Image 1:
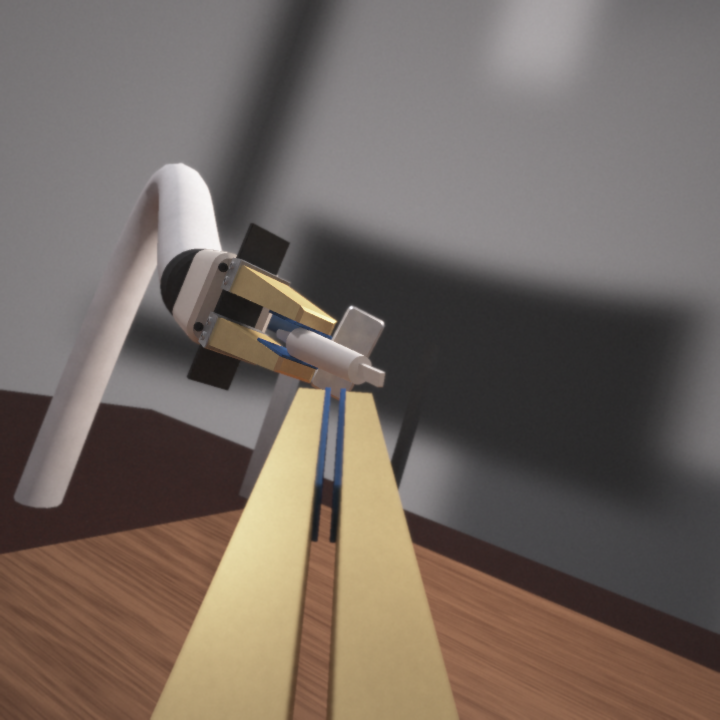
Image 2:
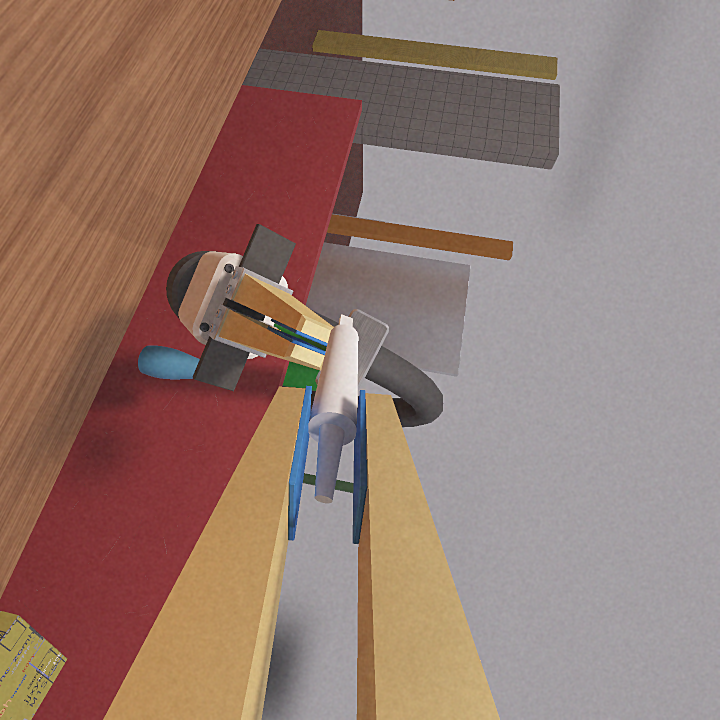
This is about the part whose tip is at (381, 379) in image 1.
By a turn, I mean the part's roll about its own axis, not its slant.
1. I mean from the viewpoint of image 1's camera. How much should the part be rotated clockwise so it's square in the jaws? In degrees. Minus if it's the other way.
16
